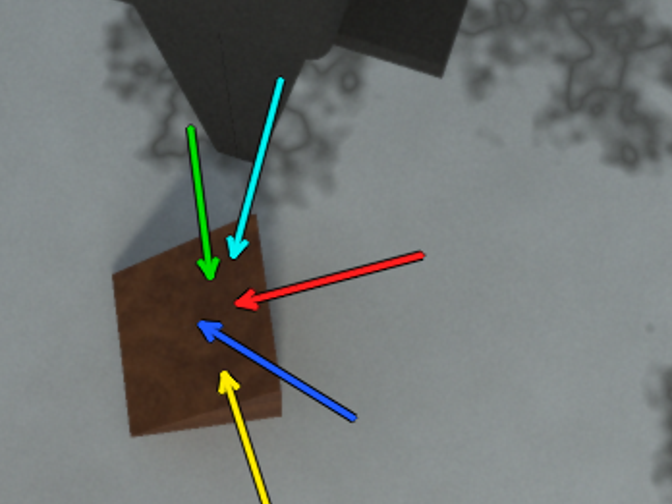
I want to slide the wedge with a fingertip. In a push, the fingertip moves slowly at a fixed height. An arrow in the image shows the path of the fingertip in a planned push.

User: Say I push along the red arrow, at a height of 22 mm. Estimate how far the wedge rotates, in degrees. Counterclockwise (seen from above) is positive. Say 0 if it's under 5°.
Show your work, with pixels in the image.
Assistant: The push goes from (420, 255) to (238, 303).
In the image, it goes mostly left.
The center of mass is at (215, 331). Projected to the push's height, it's at (214, 327).
The push's line passes above the center of mass.
Pushing left, above the center of mass, turns it counterclockwise.
Answer: 18
